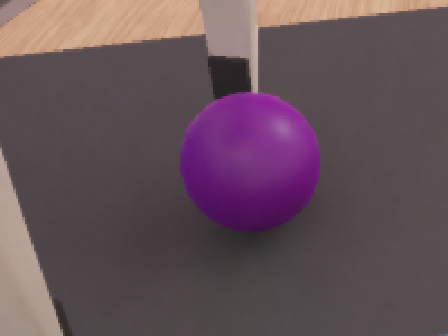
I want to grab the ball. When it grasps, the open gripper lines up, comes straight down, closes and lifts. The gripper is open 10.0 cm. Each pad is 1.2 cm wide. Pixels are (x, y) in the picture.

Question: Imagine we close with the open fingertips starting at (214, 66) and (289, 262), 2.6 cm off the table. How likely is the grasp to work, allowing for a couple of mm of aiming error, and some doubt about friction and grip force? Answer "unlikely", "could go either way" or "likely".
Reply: could go either way
